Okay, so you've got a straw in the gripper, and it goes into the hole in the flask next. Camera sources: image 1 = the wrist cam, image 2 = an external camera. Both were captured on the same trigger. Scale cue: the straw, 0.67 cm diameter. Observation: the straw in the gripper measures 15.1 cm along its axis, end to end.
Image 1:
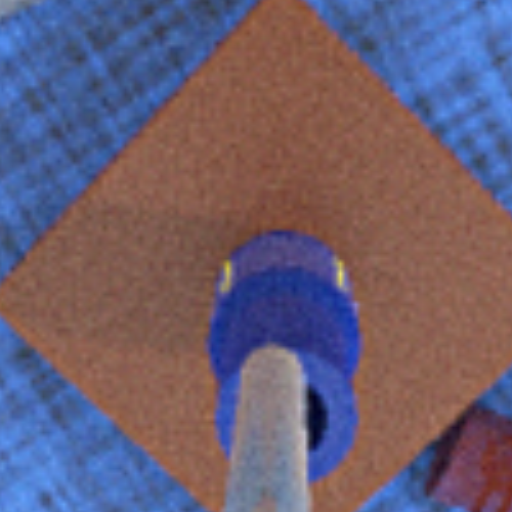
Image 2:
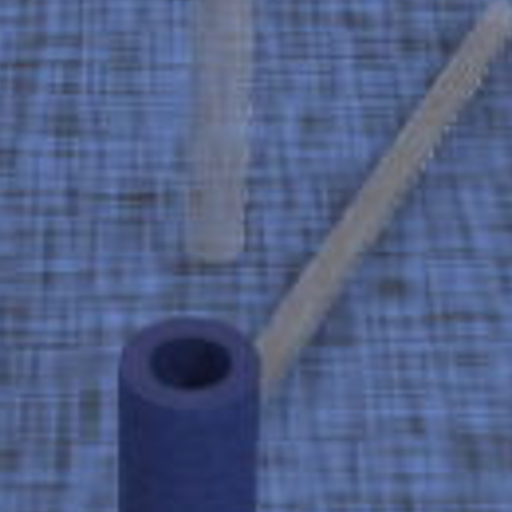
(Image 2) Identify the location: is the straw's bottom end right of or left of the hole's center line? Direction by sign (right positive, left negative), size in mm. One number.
2.4
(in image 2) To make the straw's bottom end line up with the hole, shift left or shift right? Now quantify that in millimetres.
2.4 mm left
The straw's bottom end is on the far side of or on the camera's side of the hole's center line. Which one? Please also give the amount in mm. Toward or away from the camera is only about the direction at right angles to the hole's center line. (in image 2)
7.4 mm to the far side
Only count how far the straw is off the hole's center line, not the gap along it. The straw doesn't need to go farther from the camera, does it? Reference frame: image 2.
No, it doesn't.
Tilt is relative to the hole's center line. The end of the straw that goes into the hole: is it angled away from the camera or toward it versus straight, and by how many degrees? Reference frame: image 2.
Toward the camera, 2.6°
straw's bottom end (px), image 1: [272, 377]
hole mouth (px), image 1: [286, 419]
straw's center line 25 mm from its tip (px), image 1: [269, 428]
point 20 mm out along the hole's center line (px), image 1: [287, 470]
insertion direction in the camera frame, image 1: [0.03, -0.36, 0.93]
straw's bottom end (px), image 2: [213, 244]
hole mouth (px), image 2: [190, 362]
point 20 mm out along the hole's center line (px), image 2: [192, 222]
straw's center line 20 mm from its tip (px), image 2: [219, 96]
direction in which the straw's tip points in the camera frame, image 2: [-0.01, 0.86, 0.51]
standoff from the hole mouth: 11.2 mm
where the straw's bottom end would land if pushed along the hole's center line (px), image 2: [212, 321]
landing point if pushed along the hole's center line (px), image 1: [272, 353]
